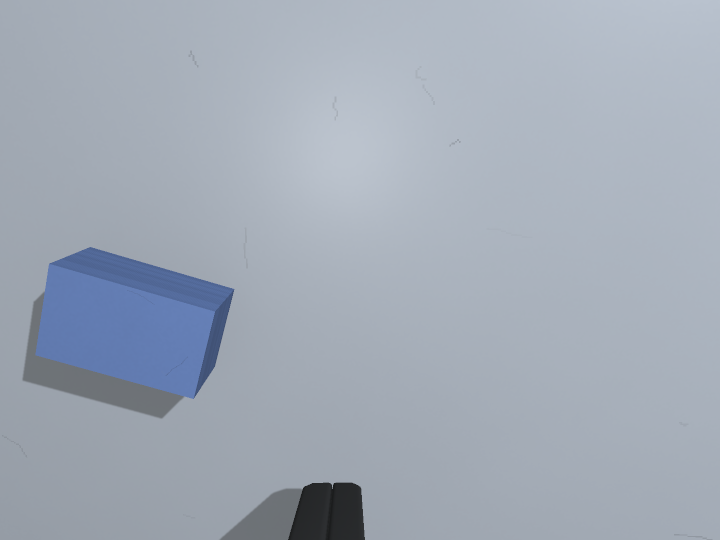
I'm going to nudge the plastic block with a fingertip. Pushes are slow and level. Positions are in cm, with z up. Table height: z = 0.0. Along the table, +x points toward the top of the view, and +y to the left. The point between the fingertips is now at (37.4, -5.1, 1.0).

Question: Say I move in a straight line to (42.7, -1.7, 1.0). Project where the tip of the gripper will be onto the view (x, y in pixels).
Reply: (164, 272)

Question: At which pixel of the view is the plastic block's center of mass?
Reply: (140, 320)

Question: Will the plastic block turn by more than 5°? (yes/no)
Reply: yes

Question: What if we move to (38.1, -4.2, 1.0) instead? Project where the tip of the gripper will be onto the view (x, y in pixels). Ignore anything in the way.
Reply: (290, 466)
